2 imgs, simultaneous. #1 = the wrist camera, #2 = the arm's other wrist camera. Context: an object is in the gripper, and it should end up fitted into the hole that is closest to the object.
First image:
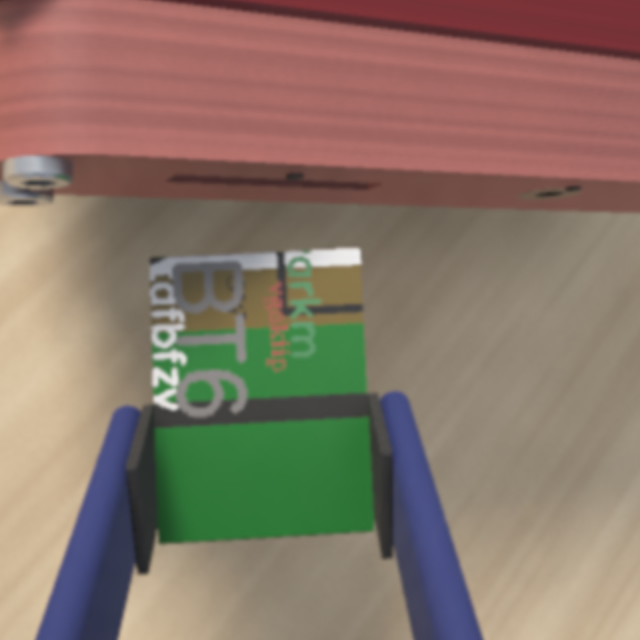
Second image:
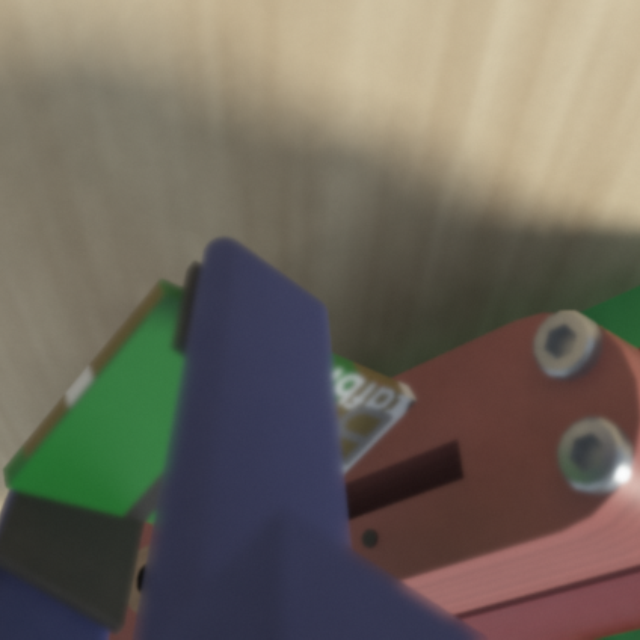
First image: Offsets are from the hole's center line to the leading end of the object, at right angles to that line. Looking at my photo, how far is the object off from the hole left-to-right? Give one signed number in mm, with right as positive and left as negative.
-3.0 mm
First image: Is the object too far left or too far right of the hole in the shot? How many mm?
Left, 3.0 mm
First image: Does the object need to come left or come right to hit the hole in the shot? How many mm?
Right, 3.0 mm
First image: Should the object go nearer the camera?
No
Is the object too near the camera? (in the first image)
Yes
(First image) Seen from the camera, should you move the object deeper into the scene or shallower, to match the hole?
Deeper
